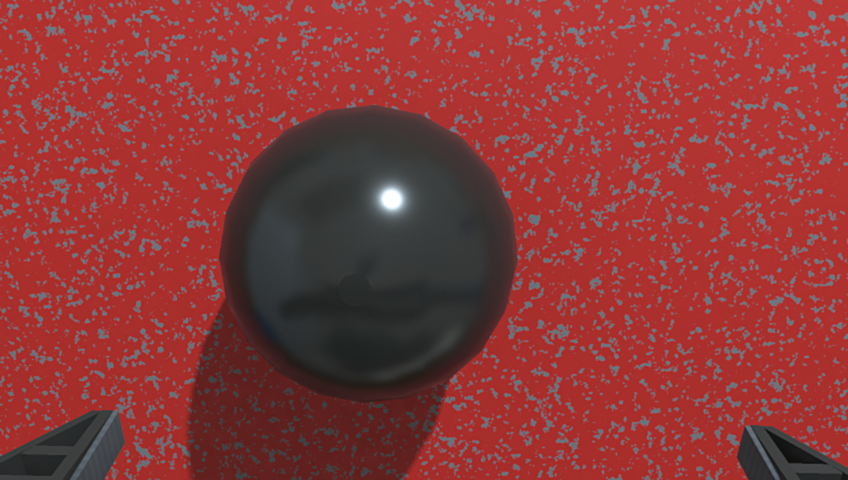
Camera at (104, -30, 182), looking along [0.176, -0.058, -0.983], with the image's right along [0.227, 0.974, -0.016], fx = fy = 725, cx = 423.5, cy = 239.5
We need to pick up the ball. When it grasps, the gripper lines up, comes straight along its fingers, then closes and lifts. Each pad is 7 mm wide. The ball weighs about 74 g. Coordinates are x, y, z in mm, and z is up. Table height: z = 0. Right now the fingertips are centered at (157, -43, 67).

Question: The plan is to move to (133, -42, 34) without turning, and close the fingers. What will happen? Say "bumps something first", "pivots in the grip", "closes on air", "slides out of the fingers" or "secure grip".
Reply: secure grip

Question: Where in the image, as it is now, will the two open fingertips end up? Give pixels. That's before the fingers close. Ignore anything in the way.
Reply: (159, 247) and (662, 257)

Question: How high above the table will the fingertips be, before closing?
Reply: 34 mm
